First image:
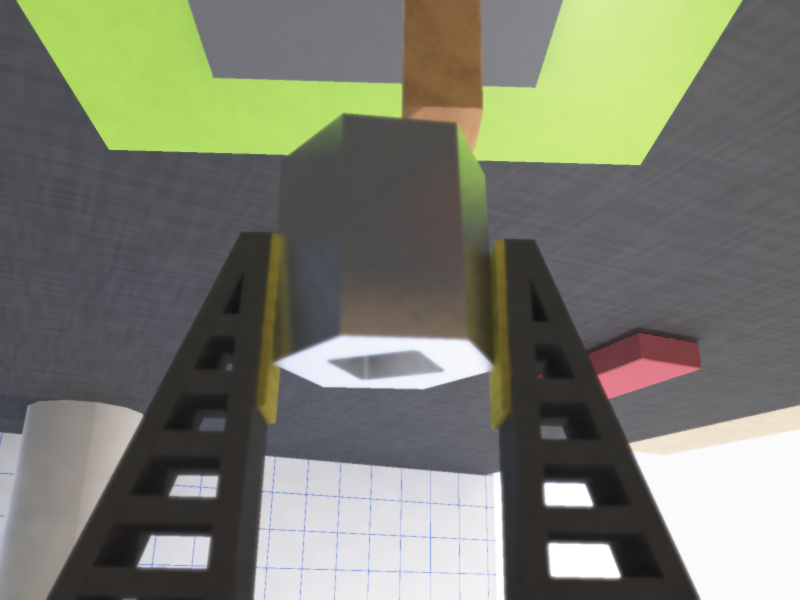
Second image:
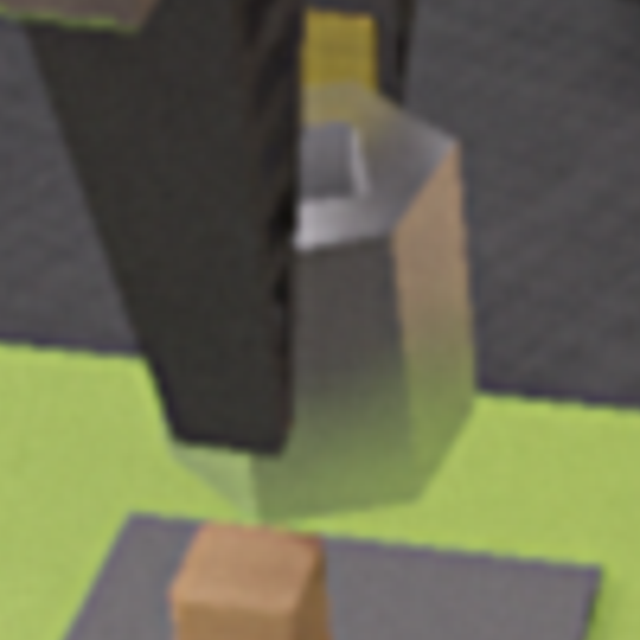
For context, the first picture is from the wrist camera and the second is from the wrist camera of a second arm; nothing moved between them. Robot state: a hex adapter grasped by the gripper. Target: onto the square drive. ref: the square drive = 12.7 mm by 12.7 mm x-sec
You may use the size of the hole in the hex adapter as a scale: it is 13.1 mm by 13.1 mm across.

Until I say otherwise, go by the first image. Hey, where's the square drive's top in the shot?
(440, 130)

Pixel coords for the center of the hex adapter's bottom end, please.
(385, 166)

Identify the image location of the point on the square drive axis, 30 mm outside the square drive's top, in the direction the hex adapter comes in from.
(440, 301)

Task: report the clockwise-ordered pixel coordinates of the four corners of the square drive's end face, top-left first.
(402, 106), (484, 108), (474, 152), (400, 150)

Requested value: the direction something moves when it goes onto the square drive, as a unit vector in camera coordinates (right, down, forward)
[0.02, -0.93, 0.36]

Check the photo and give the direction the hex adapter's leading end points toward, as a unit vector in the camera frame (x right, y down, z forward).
[-0.02, -0.94, 0.33]

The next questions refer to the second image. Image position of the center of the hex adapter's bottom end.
(323, 433)

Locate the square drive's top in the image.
(247, 565)

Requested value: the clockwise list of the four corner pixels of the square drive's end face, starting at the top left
(205, 520), (325, 533), (292, 612), (168, 597)

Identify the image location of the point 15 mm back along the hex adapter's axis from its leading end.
(307, 309)

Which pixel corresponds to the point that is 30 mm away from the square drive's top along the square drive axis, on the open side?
(221, 313)

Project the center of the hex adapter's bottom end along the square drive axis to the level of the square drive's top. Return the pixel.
(329, 518)

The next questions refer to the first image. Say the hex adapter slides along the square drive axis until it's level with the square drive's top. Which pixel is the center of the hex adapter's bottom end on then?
(386, 106)

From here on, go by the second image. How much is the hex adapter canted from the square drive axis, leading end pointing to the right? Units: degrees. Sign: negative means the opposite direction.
+2.2

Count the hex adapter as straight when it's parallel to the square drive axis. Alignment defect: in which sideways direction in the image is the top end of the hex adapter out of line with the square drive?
Left

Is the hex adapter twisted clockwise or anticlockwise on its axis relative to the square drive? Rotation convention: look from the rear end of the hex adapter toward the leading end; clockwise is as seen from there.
Anticlockwise

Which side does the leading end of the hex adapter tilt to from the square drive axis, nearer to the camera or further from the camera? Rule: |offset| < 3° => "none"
none

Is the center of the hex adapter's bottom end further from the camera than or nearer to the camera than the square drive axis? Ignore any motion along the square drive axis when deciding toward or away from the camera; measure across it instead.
Further

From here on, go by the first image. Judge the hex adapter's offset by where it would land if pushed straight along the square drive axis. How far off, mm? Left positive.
8.6 mm

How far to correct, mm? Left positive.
-8.6 mm
